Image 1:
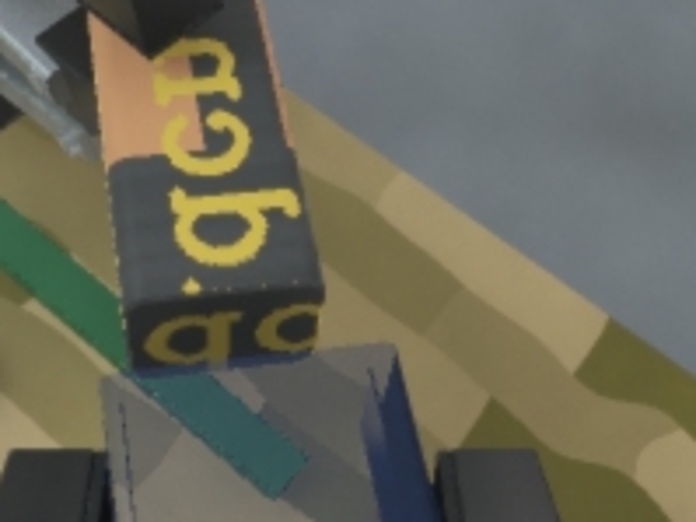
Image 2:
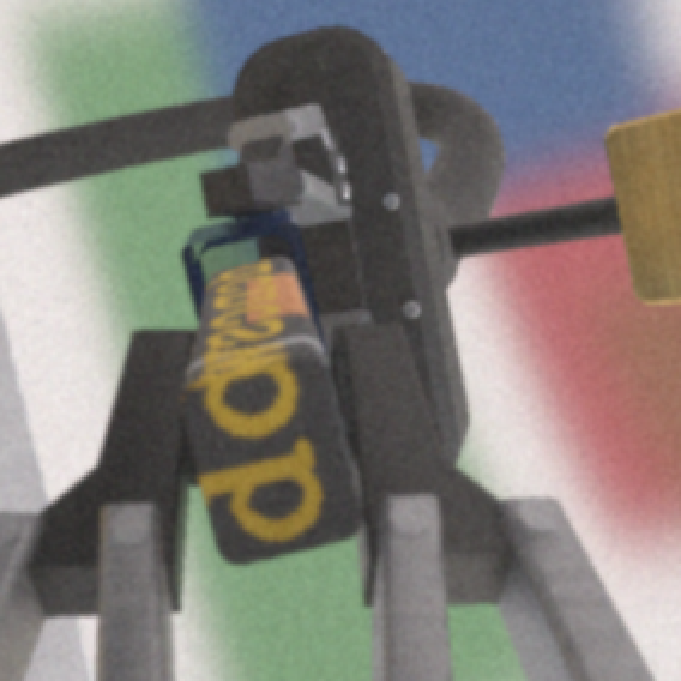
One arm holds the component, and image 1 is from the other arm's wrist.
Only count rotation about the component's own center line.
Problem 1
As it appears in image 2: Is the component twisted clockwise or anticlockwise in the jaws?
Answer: Anticlockwise
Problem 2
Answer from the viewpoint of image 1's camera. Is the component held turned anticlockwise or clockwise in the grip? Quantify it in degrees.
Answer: Clockwise, 12°
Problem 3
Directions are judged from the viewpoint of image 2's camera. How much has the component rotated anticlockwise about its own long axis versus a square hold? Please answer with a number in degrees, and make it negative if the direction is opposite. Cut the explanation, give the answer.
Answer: 12
